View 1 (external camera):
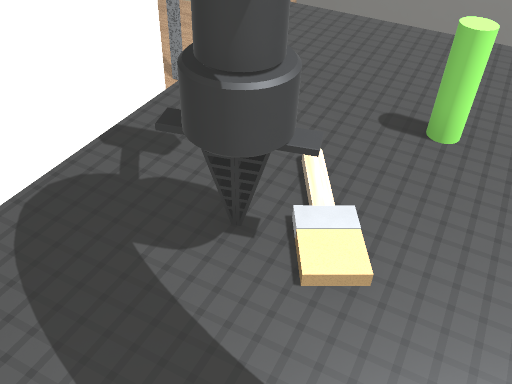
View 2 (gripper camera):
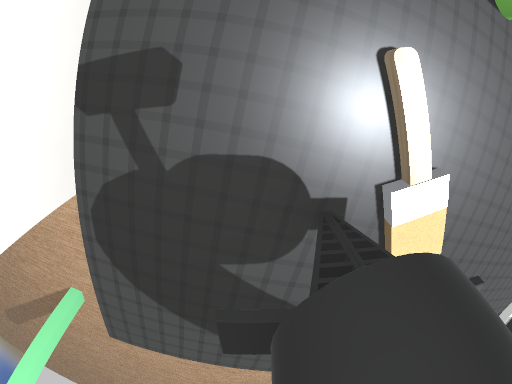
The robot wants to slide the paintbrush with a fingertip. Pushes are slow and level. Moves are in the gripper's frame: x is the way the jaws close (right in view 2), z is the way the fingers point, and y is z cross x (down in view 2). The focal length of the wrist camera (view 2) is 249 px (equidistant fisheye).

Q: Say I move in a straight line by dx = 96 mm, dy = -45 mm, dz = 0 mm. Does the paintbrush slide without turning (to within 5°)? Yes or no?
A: No

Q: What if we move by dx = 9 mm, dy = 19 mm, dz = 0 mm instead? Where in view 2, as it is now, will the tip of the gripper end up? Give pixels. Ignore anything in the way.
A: [334, 242]
